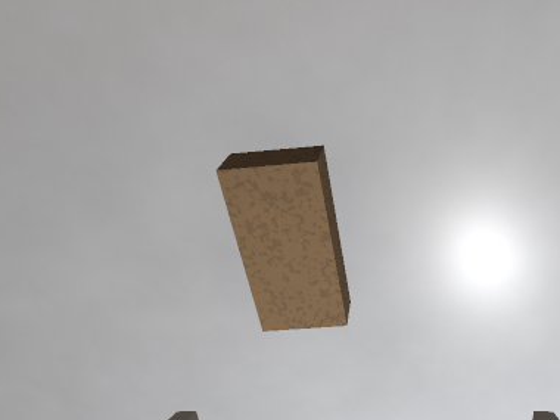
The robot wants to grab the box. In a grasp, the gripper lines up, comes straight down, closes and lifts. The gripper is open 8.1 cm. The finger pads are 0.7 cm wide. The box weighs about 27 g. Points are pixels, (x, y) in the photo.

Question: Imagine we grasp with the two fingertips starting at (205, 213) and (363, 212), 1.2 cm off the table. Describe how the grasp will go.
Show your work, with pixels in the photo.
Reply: Way in: clear.
The fingers overlap it by 1.1 cm from their tips.
Width at the pads: 4.8 cm
Once gripped, the pads press on it about 5° from head-on.
Weight: about 27 g
Center of mass: (291, 243), 1.8 cm horizontally from the middle of where it's gripped
The pads can hold that.
Answer: It's held firmly, and lifts cleanly.
